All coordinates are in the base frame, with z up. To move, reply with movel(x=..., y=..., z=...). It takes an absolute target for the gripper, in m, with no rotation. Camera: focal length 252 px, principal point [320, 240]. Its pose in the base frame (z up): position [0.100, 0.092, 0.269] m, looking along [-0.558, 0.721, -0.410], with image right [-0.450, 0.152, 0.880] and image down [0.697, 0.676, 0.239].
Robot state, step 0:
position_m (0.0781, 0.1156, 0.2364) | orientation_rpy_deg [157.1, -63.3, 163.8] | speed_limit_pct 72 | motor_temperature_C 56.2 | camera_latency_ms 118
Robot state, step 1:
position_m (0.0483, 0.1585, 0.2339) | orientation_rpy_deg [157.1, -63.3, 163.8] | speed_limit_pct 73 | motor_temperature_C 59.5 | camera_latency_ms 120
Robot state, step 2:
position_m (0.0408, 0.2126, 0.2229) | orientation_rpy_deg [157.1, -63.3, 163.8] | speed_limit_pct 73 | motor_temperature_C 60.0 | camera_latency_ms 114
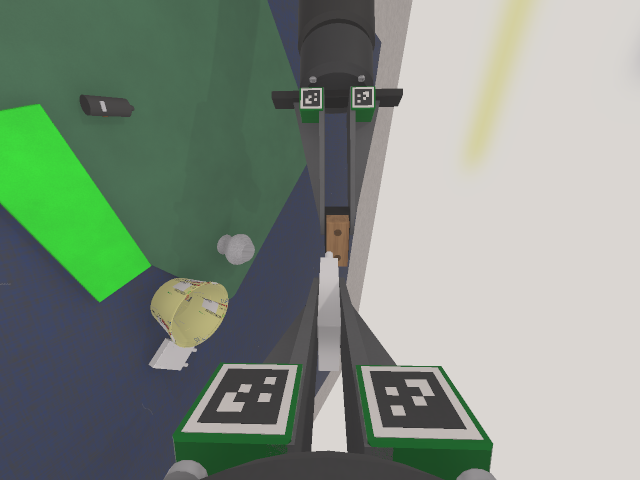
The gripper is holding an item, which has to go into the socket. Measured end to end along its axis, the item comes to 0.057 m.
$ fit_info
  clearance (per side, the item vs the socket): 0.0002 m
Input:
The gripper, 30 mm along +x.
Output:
movel(x=0.0708, y=0.2126, z=0.2229)
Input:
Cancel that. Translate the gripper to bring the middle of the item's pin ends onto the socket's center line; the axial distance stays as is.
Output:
movel(x=0.0375, y=0.2111, z=0.2282)
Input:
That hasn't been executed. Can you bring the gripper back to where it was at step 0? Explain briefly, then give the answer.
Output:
Now at (0.0408, 0.2126, 0.2229)
Move by (0.0373, -0.0970, 0.0135)
x: 0.0408 + 0.0373 = 0.0781
y: 0.2126 - 0.0970 = 0.1156
z: 0.2229 + 0.0135 = 0.2364
Answer: movel(x=0.0781, y=0.1156, z=0.2364)
